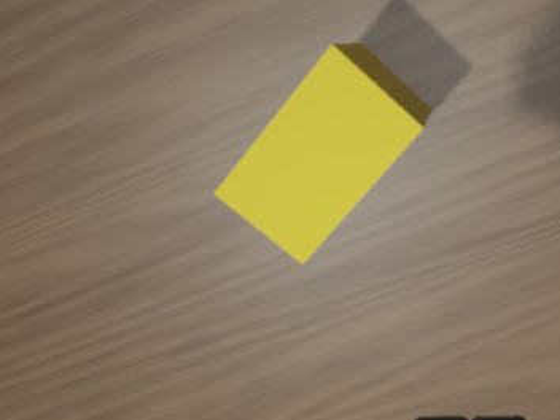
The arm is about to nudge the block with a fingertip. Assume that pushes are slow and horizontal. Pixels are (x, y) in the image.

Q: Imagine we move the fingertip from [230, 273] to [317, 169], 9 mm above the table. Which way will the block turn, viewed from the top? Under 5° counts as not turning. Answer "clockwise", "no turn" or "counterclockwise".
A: no turn
